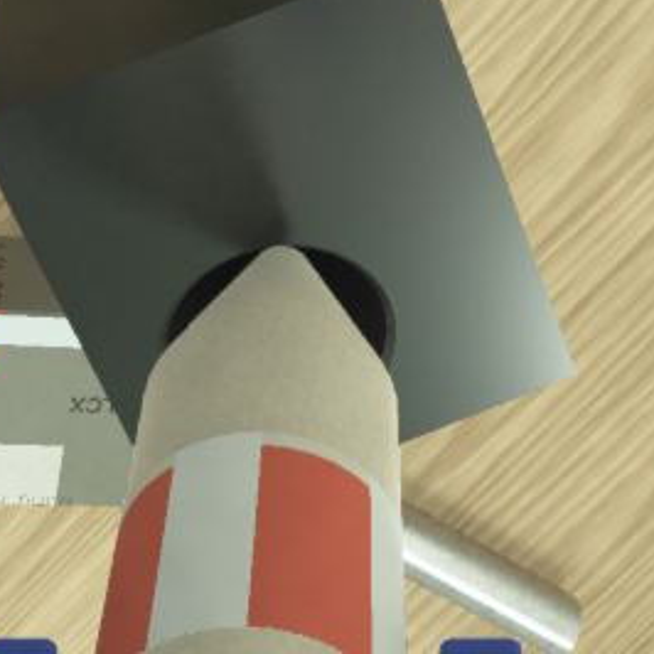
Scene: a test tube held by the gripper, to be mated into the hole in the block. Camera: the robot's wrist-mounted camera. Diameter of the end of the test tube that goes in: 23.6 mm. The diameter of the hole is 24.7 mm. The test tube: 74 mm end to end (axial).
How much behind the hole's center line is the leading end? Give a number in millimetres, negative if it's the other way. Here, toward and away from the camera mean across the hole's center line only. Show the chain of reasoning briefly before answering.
Leading end at [281, 269], hole at [278, 345]
Gap along the axis ≈ 2.7 mm
Pushed straight in, it lands at [278, 253]
Its miss has a component of 90.1 px toward the viewer
Scale that way ≈ 7.56 px/mm
Offset = 90.1 / 7.56 = 11.9 mm
Answer: -11.9

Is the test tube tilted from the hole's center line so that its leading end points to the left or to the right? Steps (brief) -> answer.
Leading end at [281, 269]
30 mm back along its center line: [264, 486]
If it were straight, that would be at [318, 487]
The difference has a component of 52.8 px to the left
At about 11.56 px/mm, that's 52.8 / 11.56 = 4.6 mm
Its back end leans asin(4.6 / 30) = 9° that way, so its leading end points to the right
Answer: Right

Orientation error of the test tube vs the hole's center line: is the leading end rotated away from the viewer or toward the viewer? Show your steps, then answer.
If it were straight, the test tube would be seen about 38° from end-on
It's seen about 37° from end-on
Its back end leans 38 - 37 = 1° toward the viewer, so its leading end points away from the viewer
Answer: Away

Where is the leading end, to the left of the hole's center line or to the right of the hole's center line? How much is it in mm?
Right, 1.6 mm

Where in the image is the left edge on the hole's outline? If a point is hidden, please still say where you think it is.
[167, 368]

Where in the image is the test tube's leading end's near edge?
[277, 246]

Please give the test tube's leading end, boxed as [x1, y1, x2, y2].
[253, 246, 309, 292]
